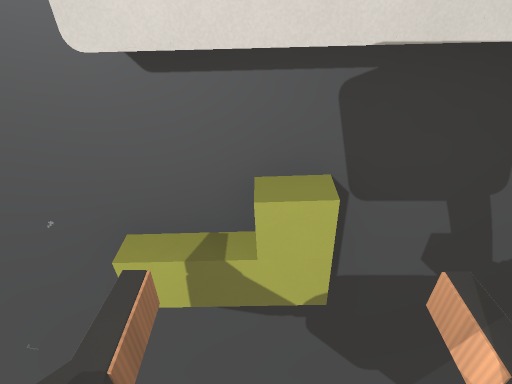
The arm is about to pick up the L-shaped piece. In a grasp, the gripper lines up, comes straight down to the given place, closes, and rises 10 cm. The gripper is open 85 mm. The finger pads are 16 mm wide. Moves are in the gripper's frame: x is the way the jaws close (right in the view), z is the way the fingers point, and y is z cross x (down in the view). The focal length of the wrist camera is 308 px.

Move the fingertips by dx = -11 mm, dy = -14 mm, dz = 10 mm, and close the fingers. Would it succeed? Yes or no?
No

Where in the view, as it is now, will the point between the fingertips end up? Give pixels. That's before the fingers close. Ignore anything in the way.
(257, 232)

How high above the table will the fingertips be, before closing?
30 mm
